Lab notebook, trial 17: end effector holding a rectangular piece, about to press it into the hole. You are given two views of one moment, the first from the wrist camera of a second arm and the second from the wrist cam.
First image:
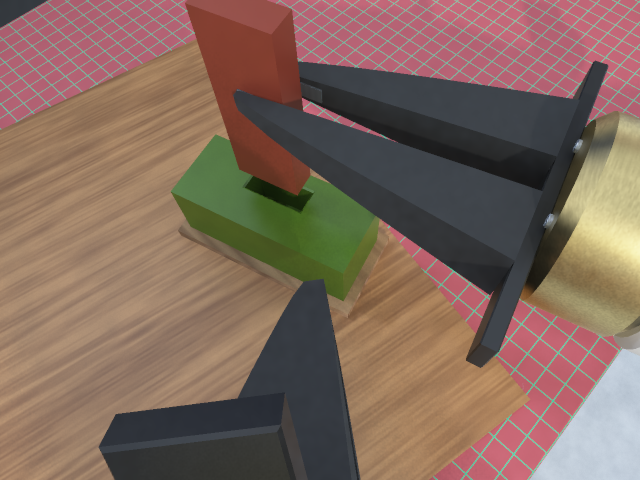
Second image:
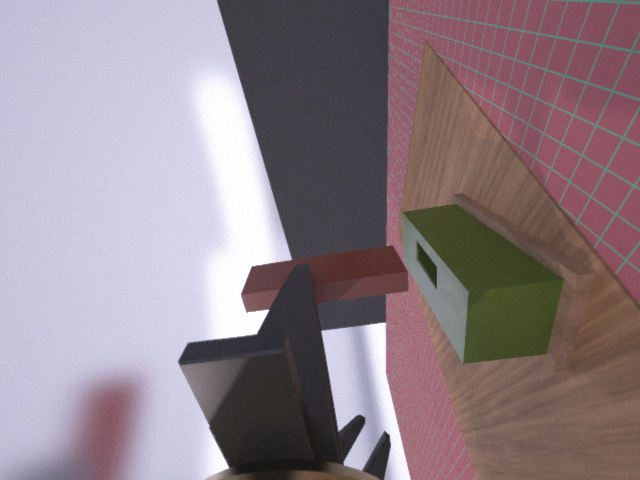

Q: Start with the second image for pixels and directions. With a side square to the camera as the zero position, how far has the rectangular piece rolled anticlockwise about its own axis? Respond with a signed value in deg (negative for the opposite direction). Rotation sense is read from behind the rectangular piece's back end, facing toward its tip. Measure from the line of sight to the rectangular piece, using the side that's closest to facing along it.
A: -32
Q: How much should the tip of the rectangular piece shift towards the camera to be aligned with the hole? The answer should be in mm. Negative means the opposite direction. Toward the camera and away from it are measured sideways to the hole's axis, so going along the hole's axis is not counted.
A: 0.0
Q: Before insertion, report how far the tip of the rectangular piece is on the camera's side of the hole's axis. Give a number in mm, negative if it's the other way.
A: 0.0
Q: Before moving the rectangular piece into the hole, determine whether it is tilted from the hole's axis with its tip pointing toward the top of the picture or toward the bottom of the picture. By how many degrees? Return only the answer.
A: 0°
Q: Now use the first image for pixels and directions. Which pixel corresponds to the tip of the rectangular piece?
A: (274, 172)
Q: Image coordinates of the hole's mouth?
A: (278, 189)
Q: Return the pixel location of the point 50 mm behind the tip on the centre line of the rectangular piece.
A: (260, 108)
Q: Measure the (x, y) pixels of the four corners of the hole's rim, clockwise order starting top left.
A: (257, 167), (312, 192), (300, 211), (244, 186)
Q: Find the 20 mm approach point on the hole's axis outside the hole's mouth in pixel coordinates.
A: (273, 168)
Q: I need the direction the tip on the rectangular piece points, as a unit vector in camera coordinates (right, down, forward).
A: [0.03, 0.45, 0.89]
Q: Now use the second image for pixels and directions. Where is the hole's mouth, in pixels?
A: (425, 263)
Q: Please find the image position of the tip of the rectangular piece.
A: (400, 266)
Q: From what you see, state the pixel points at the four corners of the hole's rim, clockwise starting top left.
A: (416, 241), (436, 267), (436, 287), (416, 259)
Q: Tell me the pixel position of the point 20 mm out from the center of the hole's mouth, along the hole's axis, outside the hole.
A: (394, 267)
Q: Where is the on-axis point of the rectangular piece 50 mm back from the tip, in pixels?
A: (324, 277)
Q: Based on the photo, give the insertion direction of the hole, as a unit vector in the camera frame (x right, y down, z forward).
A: [0.99, -0.15, -0.07]
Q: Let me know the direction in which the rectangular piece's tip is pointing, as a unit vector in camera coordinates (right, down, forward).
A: [0.99, -0.15, -0.07]
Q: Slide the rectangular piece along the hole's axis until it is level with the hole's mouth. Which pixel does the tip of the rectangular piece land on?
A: (425, 263)
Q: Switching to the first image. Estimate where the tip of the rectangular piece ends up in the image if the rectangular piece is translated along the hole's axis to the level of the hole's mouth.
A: (278, 189)
